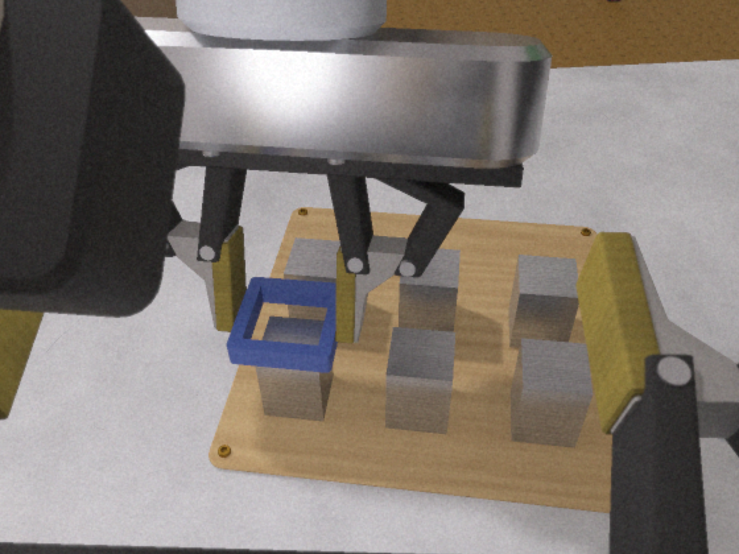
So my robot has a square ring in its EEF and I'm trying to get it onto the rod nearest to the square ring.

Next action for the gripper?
It's lined up and straight, so slide it straight on.
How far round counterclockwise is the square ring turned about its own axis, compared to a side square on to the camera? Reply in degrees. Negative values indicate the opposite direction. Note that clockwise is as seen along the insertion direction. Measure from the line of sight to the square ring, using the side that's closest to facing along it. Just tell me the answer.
-18
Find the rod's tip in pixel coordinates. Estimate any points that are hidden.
(293, 341)
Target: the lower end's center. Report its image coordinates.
(290, 331)
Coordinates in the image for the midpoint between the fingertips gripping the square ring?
(289, 325)
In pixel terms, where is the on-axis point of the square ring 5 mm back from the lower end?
(289, 320)
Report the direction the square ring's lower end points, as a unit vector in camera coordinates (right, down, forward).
[0.02, 0.73, 0.69]
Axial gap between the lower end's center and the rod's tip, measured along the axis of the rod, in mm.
4 mm
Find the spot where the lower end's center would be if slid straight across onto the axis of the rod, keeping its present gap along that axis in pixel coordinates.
(292, 332)
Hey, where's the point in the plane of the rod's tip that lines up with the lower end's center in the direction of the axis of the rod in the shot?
(291, 340)
